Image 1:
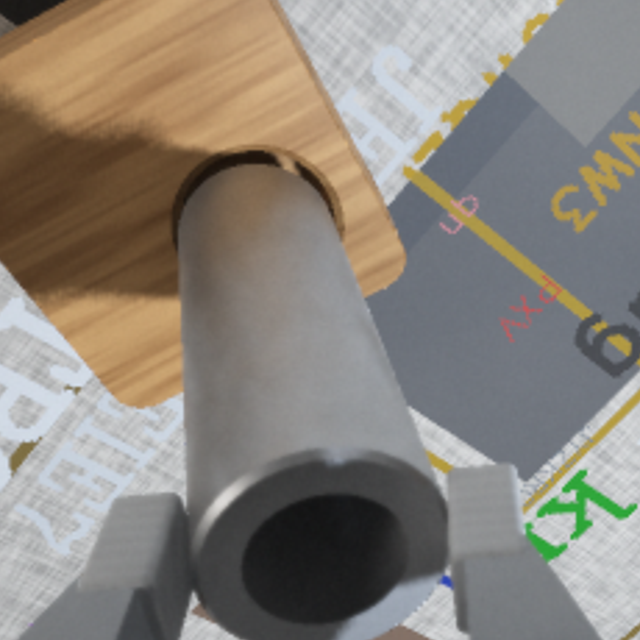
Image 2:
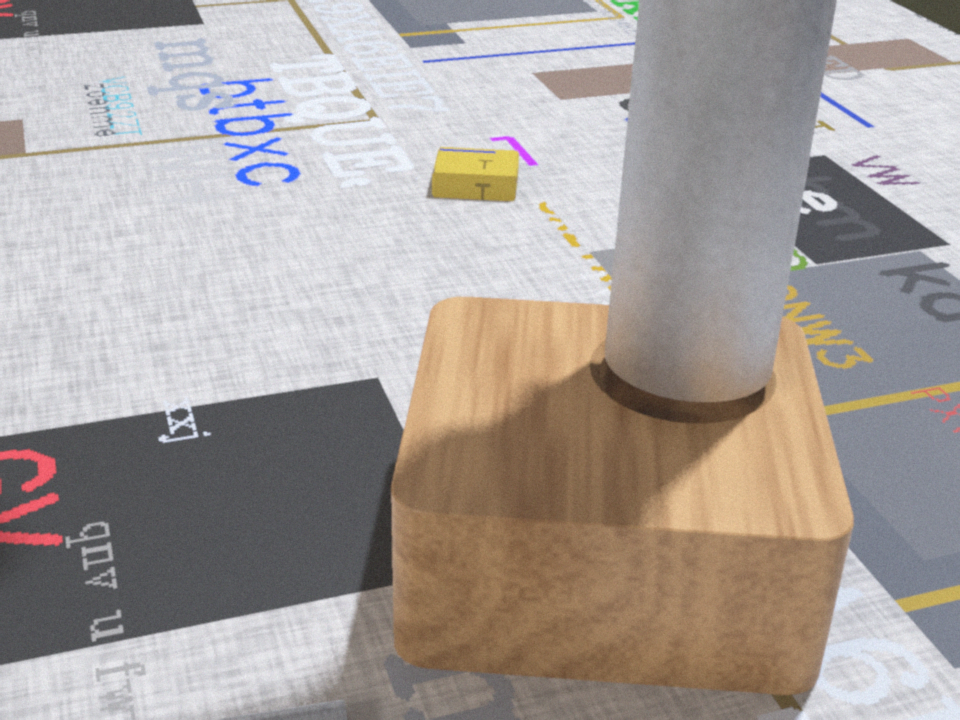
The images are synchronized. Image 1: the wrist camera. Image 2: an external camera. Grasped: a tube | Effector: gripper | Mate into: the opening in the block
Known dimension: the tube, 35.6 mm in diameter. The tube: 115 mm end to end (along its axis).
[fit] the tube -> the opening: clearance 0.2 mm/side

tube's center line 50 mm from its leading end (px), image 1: (279, 338)
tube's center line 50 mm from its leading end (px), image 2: (718, 134)
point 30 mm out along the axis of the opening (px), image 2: (698, 246)
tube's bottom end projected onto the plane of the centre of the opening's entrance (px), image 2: (686, 373)
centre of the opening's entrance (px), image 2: (682, 370)
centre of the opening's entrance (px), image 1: (259, 228)
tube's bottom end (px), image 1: (257, 239)
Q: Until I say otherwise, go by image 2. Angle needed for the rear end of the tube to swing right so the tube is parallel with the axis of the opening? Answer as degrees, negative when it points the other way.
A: -0.4
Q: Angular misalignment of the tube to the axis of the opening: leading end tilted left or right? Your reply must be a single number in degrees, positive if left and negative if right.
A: 0.4
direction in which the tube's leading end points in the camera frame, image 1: [-0.25, -0.51, 0.82]
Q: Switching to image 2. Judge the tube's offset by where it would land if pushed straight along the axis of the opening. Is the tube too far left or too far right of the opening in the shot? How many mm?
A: Right, 0.9 mm
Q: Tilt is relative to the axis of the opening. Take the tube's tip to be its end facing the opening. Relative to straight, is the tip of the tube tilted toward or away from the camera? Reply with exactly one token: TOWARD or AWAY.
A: TOWARD
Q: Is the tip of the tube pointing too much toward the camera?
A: Yes
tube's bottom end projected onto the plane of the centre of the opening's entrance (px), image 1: (257, 232)
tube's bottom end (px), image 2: (688, 358)
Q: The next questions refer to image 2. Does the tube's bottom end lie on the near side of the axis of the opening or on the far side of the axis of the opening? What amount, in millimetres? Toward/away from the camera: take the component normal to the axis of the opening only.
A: near side, 0.9 mm
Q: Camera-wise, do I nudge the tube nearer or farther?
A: farther
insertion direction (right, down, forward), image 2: [-0.02, 0.85, 0.53]
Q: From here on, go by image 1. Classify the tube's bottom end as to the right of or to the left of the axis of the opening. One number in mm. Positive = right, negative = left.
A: -0.6
